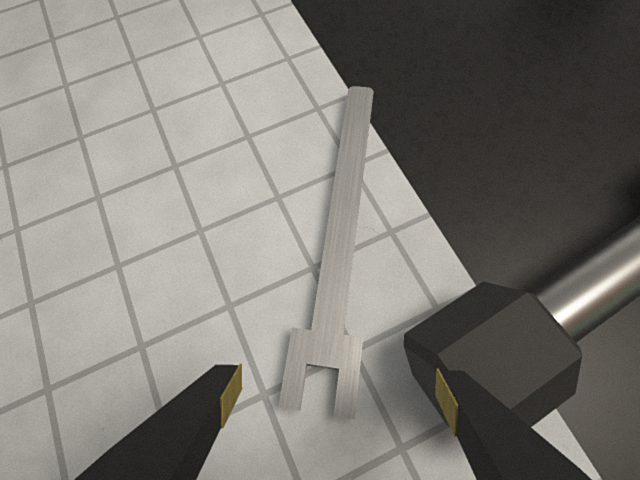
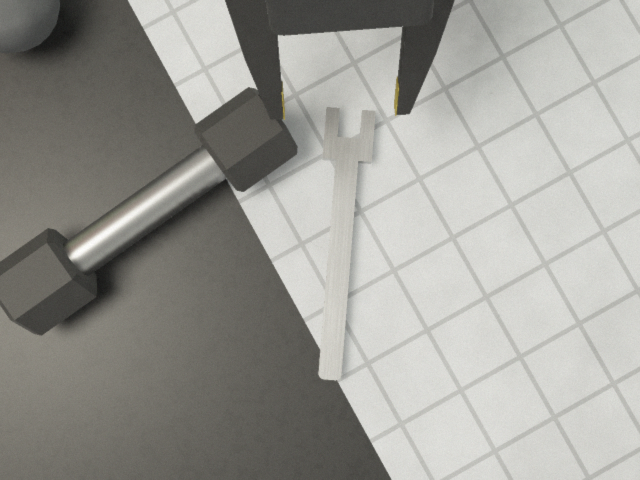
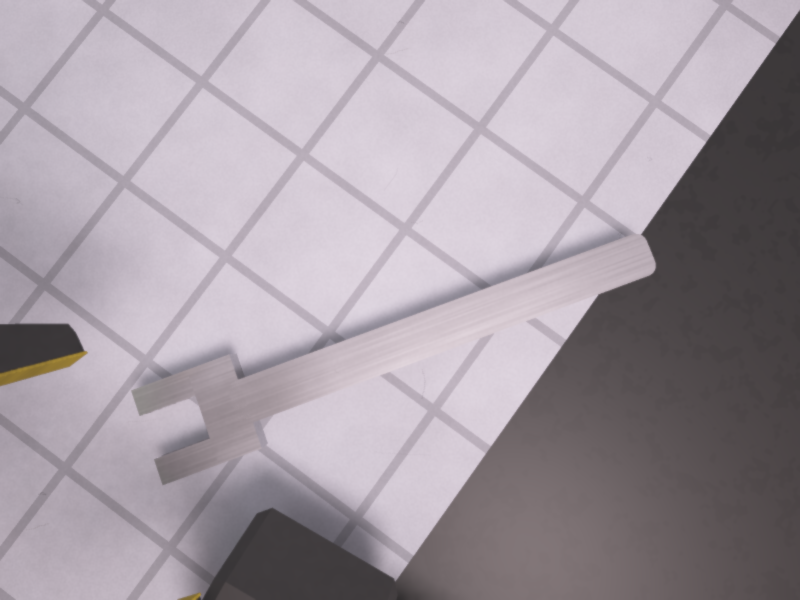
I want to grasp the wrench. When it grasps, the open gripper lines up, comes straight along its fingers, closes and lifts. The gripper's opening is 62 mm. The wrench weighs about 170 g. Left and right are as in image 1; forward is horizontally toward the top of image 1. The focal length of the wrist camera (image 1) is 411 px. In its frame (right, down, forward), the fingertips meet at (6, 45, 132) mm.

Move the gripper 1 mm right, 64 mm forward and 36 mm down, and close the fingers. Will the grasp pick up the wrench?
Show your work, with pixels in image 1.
Open fingertips: (270, 238) and (405, 239)
Their height above the table: 8 mm
Way in: clear.
The fingers overlap it by 3 mm from their tips.
Width at the pads: 13 mm
Once gripped, the pads press on it about 10° from head-on.
Weight: about 170 g
Center of mass: (340, 241)
The pads can hold that.
Answer: Yes.
